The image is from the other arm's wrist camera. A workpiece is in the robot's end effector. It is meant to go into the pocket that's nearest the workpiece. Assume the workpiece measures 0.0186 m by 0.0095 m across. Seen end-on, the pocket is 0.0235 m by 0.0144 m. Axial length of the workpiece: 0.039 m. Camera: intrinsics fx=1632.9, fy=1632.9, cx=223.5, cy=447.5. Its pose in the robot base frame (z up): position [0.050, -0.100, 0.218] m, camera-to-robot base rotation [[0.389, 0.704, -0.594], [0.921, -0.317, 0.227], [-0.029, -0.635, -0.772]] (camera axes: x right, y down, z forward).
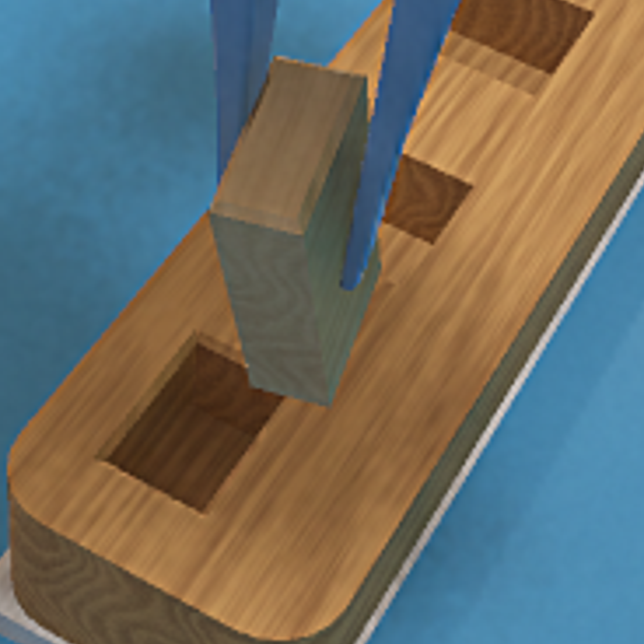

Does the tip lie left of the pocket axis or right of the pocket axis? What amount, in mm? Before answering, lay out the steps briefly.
Tip at [317, 331], pocket at [200, 419]
Gap along the axis ≈ 25.1 mm
Pushed straight in, it lands at [291, 456]
Its miss has a component of 95.9 px right
Scale that way ≈ 7.77 px/mm
Offset = 95.9 / 7.77 = 12.3 mm
So: 12.3 mm right

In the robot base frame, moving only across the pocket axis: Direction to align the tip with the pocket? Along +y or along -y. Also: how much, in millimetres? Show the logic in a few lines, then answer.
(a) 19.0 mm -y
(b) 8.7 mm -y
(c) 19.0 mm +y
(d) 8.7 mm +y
Move right ≈ -12.3 mm, along [0.51, 0.85, -0.12]
Move farther from the camera ≈ 3.4 mm, along [-0.86, 0.51, 0.05]
y: -12.3 × 0.85 + 3.4 × 0.51 = -8.7 mm
So: b

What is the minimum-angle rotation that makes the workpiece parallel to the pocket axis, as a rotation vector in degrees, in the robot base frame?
[-15, -5, 2]

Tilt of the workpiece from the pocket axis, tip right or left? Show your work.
Tip at [317, 331]
30 mm back along its center line: [295, 187]
If it were straight, that would be at [356, 141]
The difference has a component of 54.0 px left
At about 10.01 px/mm, that's 54.0 / 10.01 = 5.4 mm
Its back end leans asin(5.4 / 30) = 10° that way, so its tip points right
So: Right

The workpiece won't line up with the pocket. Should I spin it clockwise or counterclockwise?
Spin it 9° clockwise.

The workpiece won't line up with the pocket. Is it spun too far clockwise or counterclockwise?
It's spun 9° too far counterclockwise.

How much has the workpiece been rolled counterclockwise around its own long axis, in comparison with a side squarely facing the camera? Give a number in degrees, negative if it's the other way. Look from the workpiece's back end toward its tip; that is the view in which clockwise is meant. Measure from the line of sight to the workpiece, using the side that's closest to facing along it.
-27

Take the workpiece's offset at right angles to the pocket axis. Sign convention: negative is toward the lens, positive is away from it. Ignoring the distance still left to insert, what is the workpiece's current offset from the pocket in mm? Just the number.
-3.4

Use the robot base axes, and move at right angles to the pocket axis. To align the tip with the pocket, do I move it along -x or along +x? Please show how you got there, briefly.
Move right ≈ -12.3 mm, along [0.51, 0.85, -0.12]
Move farther from the camera ≈ 3.4 mm, along [-0.86, 0.51, 0.05]
x: -12.3 × 0.51 + 3.4 × -0.86 = -9.2 mm
So: -x

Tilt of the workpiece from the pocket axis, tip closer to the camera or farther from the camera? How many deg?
13° farther

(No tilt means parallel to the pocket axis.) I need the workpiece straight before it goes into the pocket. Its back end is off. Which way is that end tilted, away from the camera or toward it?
Toward the camera.

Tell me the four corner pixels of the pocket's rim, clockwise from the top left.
[198, 337], [291, 384], [202, 508], [104, 456]

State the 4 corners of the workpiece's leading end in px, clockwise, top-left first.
[309, 263], [371, 278], [325, 402], [262, 385]

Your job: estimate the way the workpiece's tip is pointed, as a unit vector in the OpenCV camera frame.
[0.13, 0.41, 0.90]

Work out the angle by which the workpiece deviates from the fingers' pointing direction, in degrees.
16
